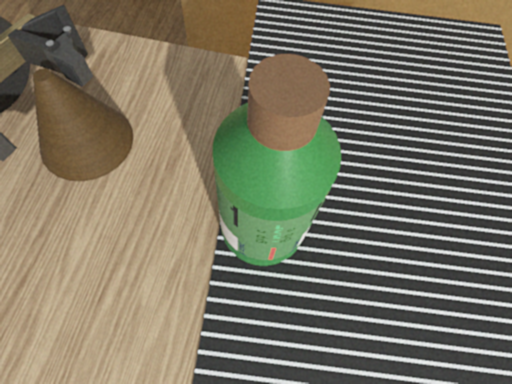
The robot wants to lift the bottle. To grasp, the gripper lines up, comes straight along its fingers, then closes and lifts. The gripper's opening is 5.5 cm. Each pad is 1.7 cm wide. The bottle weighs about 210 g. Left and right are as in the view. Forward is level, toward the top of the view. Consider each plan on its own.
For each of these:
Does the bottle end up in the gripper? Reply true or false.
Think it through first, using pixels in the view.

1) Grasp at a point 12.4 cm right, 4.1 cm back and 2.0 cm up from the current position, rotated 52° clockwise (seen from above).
Open fingertips: (199, 159) and (304, 149)
Their height above the table: 7.6 cm
Way in: a finger hits the bottle at (304, 125).
Answer: false

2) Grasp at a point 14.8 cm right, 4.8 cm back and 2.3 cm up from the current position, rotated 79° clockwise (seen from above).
Open fingertips: (248, 146) and (352, 180)
Their height above the table: 7.9 cm
Way in: a finger hits the bottle at (257, 132).
Answer: false
